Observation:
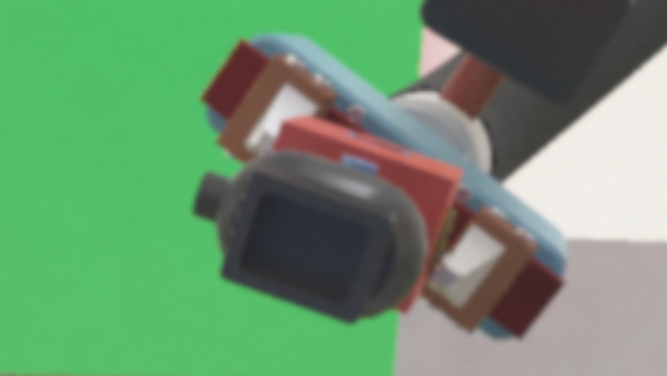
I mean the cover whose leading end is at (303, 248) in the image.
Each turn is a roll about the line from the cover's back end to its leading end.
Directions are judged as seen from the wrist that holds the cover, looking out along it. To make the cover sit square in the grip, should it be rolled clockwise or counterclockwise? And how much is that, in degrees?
Counterclockwise, 18°
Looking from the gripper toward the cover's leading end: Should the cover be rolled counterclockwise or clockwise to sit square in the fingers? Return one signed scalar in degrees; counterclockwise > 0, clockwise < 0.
18
